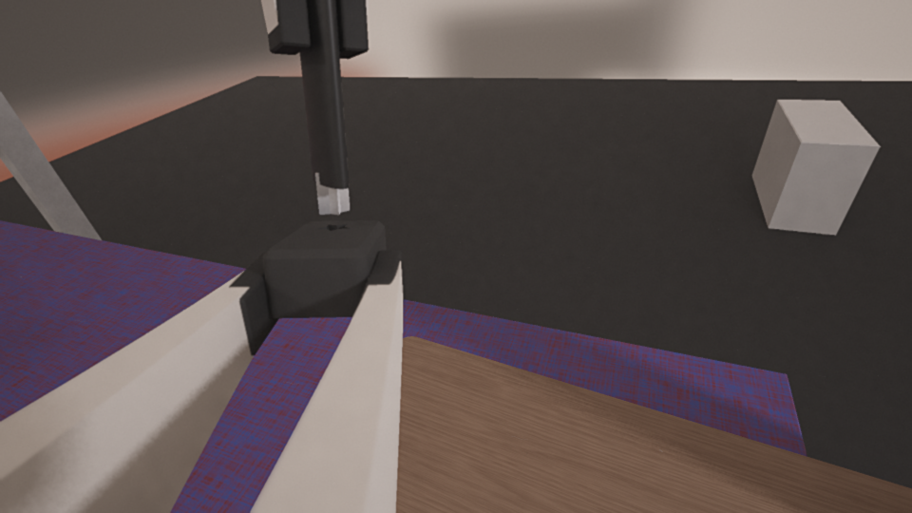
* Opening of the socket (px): (334, 227)
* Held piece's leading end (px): (333, 211)
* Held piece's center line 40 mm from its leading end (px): (318, 49)
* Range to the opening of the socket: 12.7 cm
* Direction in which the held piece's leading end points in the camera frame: [-0.01, 0.93, 0.36]
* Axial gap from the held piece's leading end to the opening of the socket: 4 mm
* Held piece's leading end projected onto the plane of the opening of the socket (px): (334, 227)
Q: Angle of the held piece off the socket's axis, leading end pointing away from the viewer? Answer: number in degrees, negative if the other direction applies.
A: 5
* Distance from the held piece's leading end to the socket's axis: 0 mm
